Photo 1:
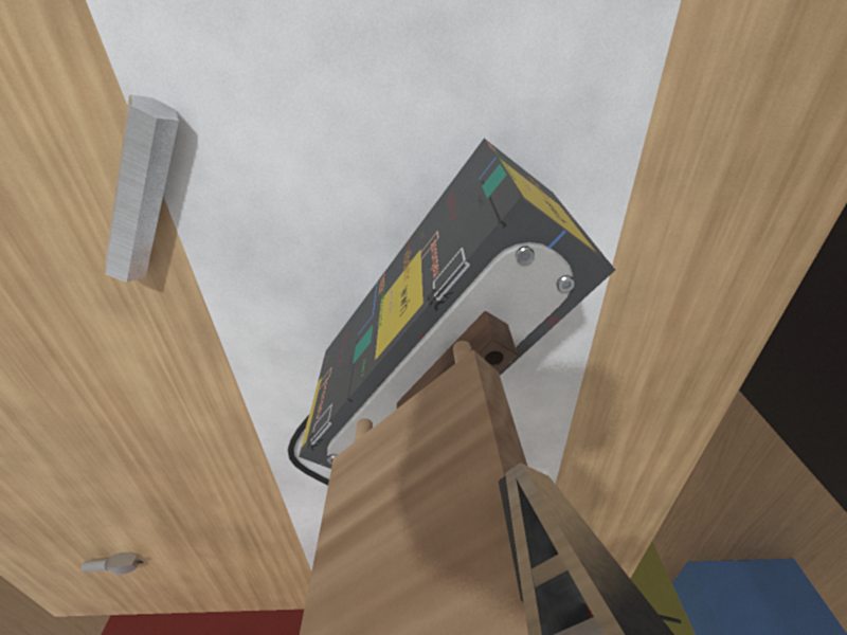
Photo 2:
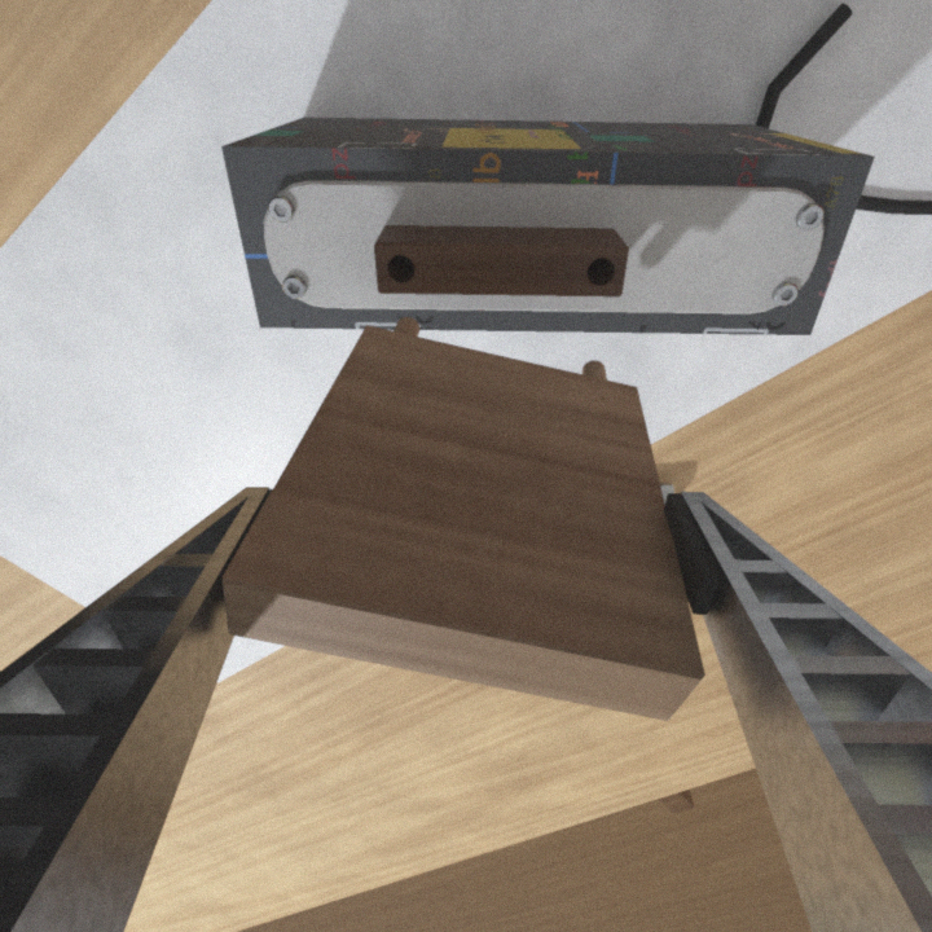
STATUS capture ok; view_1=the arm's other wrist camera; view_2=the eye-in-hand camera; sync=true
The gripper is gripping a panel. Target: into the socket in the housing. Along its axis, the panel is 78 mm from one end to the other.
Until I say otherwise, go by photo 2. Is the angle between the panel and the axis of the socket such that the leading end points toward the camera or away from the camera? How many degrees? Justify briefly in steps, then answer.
Leading end at [501, 348]
50 mm back along its center line: [482, 496]
If it were straight, that would be at [511, 484]
The difference has a component of 10.8 px away from the camera
At about 5.27 px/mm, that's 10.8 / 5.27 = 2.0 mm
Its back end leans asin(2.0 / 50) = 2° that way, so its leading end points toward the camera
Final answer: 2° toward
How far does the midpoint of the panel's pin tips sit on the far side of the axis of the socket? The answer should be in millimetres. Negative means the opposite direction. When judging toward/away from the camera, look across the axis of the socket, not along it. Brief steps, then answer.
Photo 2: leading end at [501, 348], socket at [500, 270]
Photo 1: leading end at [410, 386], socket at [452, 398]
Let g be the gap along the axis, d the offset away from photo 2's camera, and s the offset to the right in photo 2
s ≈ -1.1 mm
In photo 2 it looks 16.0 mm out along the axis: 0.29 g + 0.96 d + 0.01 s = 16.0
In photo 1 it looks -4.7 mm out along the axis: 0.73 g - 0.4 d + 0.56 s = -4.7
Solving: g = 3.0 mm, d = 15.8 mm
Final answer: 15.8
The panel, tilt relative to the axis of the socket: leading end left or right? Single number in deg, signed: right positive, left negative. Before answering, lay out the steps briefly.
Leading end at [501, 348]
50 mm back along its center line: [482, 496]
If it were straight, that would be at [511, 484]
The difference has a component of 30.9 px left
At about 6.61 px/mm, that's 30.9 / 6.61 = 4.7 mm
Its back end leans asin(4.7 / 50) = 5° that way, so its leading end points right
Final answer: 5
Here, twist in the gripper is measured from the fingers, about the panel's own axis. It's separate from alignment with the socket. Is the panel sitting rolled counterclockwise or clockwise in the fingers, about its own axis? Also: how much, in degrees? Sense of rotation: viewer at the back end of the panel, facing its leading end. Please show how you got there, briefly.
Across its leading end, its midline runs from [397, 324] to [604, 371]
Square in the fingers, that would run from [397, 342] to [609, 354]
So it's rolled about 11° clockwise
Final answer: 11° clockwise
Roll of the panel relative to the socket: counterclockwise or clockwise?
clockwise
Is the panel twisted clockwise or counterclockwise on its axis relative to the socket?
clockwise
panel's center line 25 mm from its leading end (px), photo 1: [411, 449]
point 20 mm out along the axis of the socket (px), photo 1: [457, 450]
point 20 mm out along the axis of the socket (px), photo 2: [504, 304]
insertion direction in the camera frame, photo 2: [0.00, -0.58, 0.81]
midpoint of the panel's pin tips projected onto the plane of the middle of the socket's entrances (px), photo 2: [501, 342]
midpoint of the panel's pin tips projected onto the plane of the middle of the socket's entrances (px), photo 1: [410, 380]
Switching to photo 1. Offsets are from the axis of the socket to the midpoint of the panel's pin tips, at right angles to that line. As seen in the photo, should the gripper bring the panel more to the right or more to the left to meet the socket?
It should bring it more to the right.
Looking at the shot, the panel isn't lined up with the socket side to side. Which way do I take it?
Right
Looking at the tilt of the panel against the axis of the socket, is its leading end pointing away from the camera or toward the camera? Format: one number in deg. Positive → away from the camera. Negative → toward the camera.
6
